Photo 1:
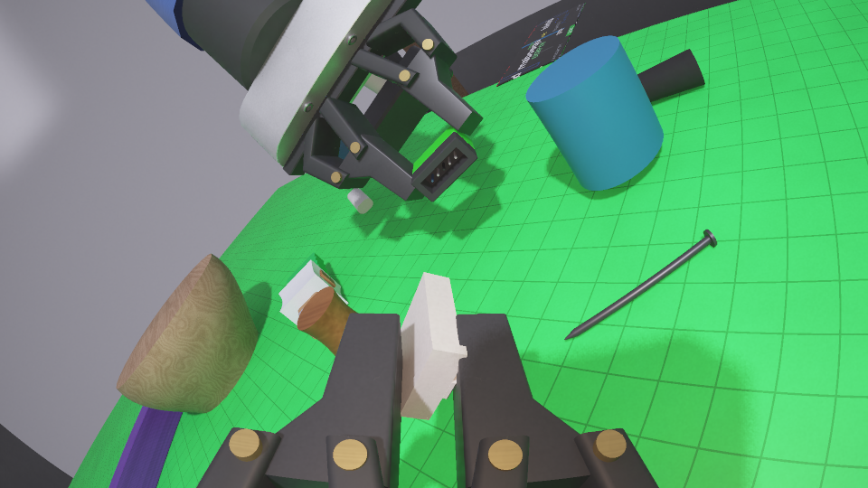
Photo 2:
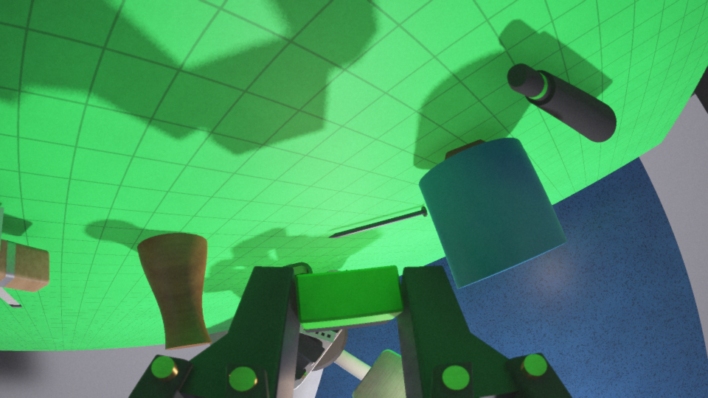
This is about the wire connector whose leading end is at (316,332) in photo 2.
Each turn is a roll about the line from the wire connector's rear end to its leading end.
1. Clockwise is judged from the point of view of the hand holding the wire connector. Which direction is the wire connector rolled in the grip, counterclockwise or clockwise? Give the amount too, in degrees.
clockwise, 19 deg

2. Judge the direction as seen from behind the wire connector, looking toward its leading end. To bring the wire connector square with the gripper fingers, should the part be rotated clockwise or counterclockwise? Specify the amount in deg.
counterclockwise, 19 deg

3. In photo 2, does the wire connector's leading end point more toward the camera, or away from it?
toward

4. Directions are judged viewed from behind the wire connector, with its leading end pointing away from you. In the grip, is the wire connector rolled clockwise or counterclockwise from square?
clockwise

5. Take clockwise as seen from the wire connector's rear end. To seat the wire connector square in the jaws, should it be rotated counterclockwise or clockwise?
counterclockwise
